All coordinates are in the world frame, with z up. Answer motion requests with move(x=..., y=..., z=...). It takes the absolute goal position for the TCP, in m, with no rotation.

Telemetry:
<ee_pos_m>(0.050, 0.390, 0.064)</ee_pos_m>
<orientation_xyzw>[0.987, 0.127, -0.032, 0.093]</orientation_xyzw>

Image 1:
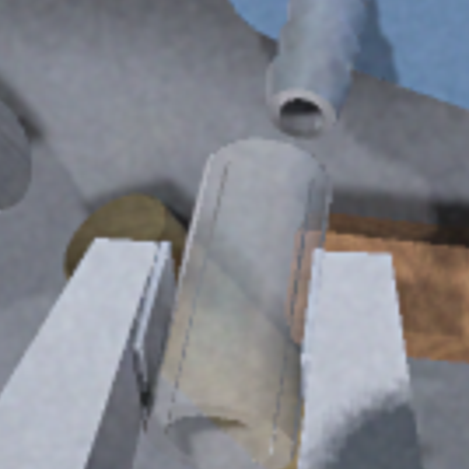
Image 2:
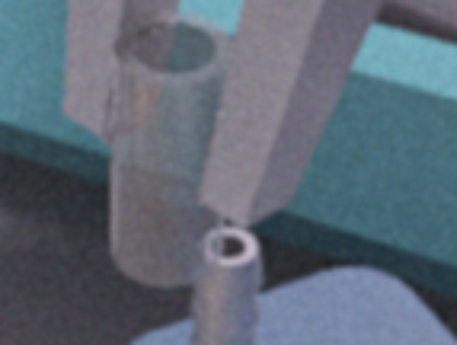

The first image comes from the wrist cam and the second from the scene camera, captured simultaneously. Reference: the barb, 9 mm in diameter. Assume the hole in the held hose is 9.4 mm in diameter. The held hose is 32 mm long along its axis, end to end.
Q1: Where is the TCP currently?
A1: (0.050, 0.390, 0.064)
